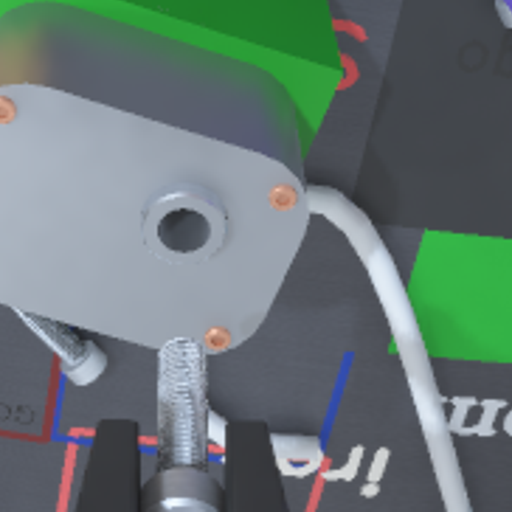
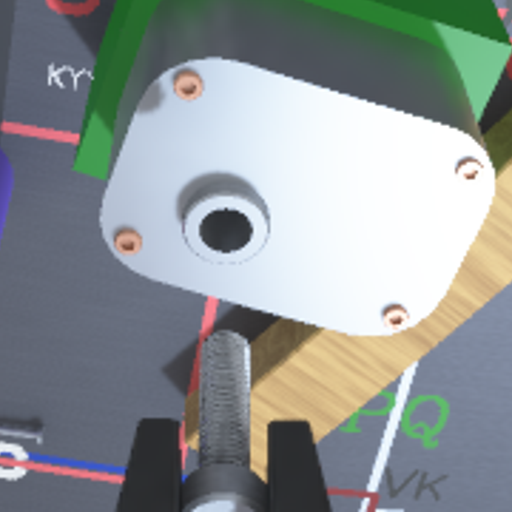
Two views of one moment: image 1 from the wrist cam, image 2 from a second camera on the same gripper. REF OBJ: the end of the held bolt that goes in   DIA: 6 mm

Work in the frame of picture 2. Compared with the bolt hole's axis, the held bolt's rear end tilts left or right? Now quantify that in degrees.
0°

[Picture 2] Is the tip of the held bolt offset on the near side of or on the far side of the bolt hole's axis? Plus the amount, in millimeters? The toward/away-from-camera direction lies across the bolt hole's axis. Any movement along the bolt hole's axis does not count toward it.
Near side, 0.6 mm

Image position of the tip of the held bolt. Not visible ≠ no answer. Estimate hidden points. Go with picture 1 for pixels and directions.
(183, 354)

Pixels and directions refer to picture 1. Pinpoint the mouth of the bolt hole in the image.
(183, 230)

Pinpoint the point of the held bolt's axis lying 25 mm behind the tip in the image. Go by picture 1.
(182, 493)

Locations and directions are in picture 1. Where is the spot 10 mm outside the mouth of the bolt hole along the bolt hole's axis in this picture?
(183, 271)

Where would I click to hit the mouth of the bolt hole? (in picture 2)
(226, 230)

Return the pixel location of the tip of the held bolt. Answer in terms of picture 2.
(224, 348)

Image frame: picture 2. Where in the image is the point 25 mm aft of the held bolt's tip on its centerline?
(223, 489)

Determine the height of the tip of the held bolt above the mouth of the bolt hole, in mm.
27.5 mm

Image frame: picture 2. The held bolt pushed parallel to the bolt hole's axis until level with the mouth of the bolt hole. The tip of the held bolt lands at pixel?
(225, 227)

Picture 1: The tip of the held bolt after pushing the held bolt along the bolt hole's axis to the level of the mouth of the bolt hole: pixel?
(184, 234)
